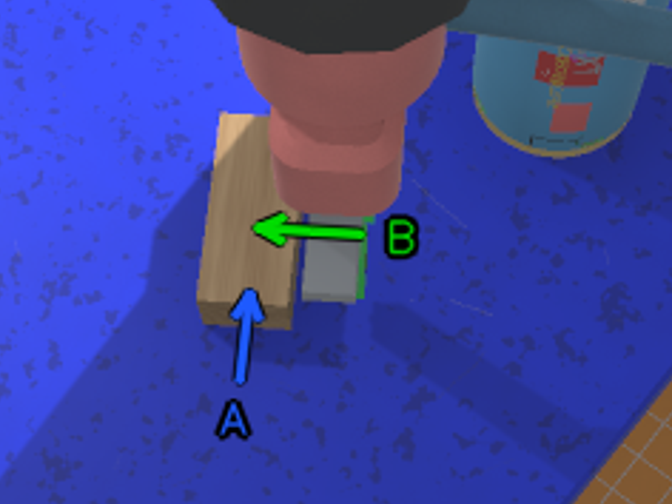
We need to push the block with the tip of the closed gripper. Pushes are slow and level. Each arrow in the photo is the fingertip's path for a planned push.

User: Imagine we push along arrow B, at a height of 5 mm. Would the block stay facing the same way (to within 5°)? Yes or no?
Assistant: Yes
